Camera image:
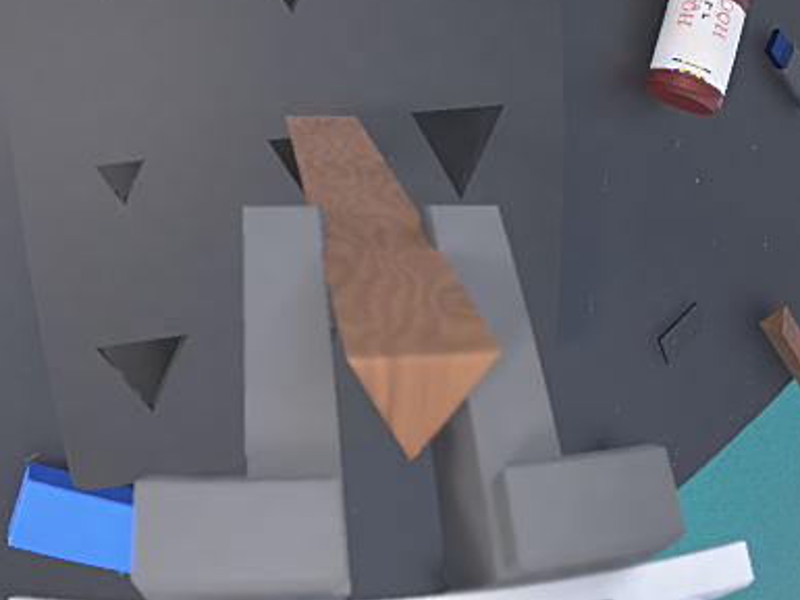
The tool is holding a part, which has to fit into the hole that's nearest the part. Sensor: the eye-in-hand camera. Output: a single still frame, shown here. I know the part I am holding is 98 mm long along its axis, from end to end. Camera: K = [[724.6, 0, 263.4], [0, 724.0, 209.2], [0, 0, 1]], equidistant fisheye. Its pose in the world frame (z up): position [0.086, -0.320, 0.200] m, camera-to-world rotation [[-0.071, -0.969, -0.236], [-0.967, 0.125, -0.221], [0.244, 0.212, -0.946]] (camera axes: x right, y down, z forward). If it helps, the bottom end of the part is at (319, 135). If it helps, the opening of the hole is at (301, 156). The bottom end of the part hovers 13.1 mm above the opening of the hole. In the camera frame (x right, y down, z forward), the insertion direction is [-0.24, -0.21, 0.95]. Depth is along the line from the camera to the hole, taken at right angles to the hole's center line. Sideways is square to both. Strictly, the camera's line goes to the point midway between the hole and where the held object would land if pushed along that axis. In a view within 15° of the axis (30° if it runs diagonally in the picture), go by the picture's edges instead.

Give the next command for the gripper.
Tilt the part's back end 13 degrees toward the top of the picture and 8 degrees further from the camera, pivoting on its tip. Twist it 3 degrees anticlockwise, as seen from its back end. Move the part 6 mm toward the bottom of the picture and 3 mm further from the camera. Then push it straight in.

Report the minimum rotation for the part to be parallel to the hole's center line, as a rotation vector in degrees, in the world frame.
[13, 8, 0]

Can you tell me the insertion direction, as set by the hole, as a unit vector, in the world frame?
[0.00, 0.00, -1.00]

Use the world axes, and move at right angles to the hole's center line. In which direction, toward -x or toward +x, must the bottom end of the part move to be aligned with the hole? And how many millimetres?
7 mm -x

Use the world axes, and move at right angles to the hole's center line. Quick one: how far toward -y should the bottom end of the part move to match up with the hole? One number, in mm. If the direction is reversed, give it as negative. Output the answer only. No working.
-1
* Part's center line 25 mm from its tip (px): (333, 169)
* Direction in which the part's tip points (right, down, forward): [-0.03, -0.36, 0.93]
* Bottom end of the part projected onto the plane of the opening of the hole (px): (302, 128)
